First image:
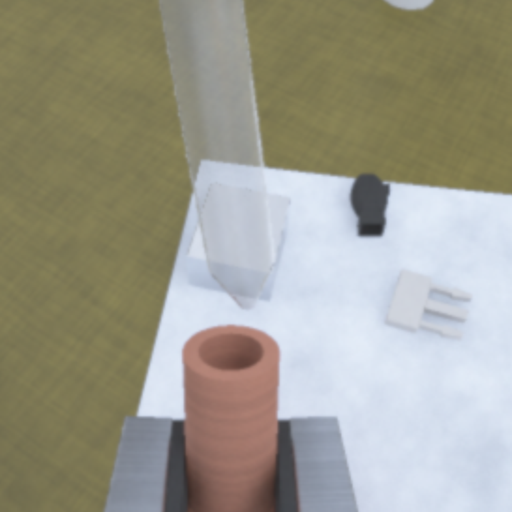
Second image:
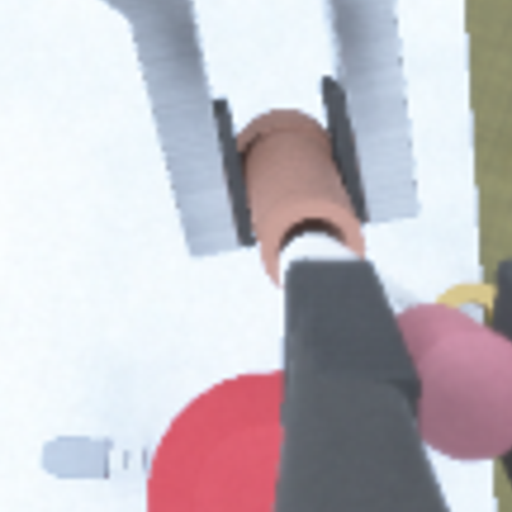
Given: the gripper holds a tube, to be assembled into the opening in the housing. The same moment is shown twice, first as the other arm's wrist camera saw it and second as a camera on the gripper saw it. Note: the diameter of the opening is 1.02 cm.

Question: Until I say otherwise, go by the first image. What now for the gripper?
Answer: Tilt the tube's rear end 7° right and 12° to the far side, pivoting on its tip. Shift the tube 2 mm left and 4 mm to the far side. Then push it straight in.
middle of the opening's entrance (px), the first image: [231, 351]
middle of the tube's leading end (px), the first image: [247, 304]
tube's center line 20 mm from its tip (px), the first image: [230, 194]
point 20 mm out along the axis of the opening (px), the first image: [231, 238]
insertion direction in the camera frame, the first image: [0.00, 0.97, 0.26]
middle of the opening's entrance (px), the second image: [313, 250]
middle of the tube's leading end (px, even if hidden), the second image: [301, 259]
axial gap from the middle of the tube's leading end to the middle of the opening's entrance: 11 mm
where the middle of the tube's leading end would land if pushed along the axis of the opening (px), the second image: [292, 229]
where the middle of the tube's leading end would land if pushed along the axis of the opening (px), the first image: [247, 365]
